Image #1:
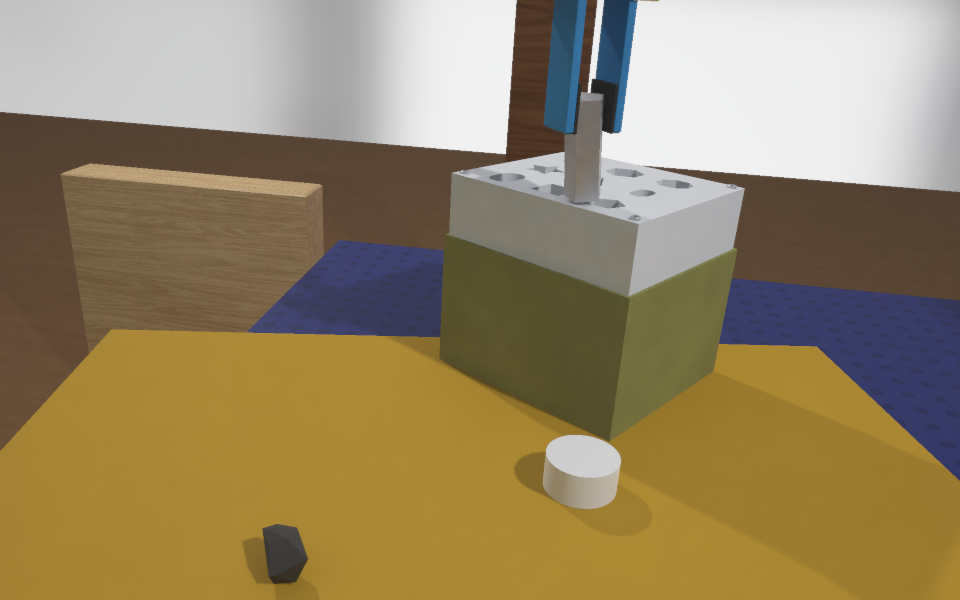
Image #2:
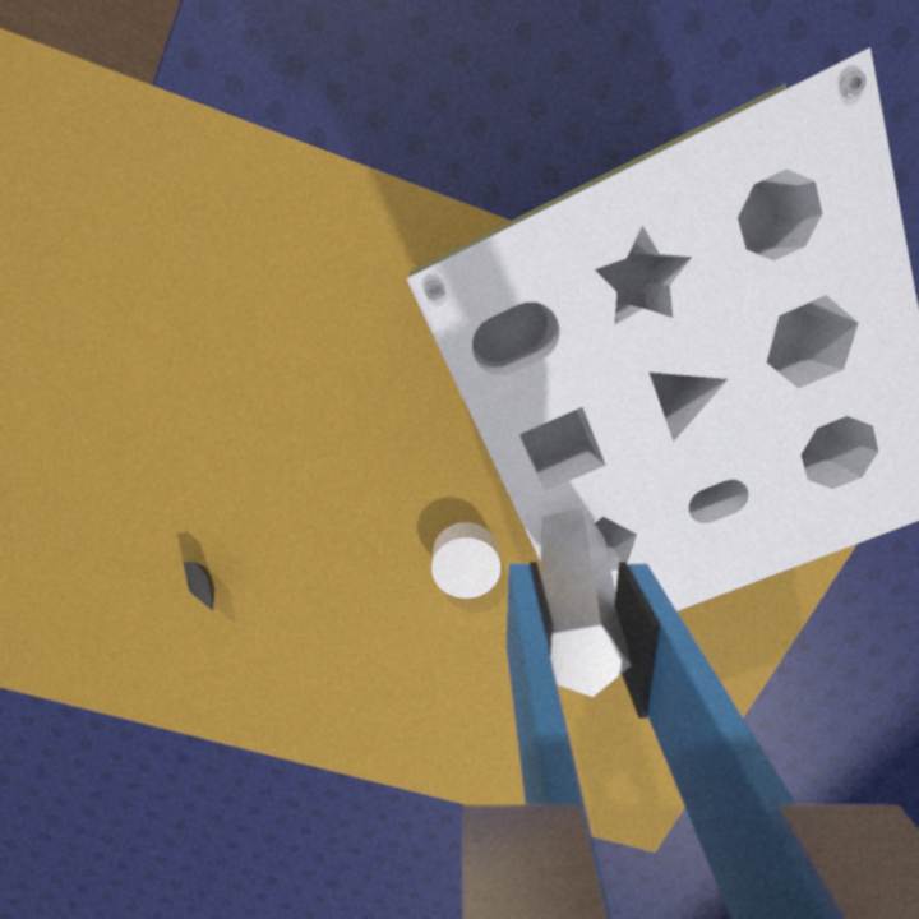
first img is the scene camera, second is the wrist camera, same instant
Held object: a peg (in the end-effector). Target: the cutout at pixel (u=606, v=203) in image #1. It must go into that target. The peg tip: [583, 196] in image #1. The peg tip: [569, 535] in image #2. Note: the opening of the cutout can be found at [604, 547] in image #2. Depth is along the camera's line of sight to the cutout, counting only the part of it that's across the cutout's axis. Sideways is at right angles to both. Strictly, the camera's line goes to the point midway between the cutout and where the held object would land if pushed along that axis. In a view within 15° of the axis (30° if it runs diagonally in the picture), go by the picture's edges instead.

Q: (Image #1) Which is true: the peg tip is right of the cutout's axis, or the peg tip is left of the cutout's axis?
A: left

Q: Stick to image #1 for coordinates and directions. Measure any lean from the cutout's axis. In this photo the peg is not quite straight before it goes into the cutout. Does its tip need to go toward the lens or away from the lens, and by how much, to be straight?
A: Toward the lens, 7°

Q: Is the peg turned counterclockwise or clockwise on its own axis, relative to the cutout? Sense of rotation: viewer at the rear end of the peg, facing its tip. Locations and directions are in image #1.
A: clockwise

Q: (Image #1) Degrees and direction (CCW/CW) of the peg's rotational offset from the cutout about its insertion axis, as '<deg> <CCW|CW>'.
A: 25 CW
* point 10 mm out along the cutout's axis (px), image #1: [609, 184]
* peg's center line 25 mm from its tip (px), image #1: [584, 150]
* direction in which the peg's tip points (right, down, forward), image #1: [0.04, 0.88, 0.48]
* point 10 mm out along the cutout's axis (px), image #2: [612, 563]
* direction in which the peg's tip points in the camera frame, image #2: [0.13, -0.39, 0.91]
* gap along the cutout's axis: 2.9 mm
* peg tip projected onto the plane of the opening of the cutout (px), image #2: [567, 531]
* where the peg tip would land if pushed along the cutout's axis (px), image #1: [582, 201]
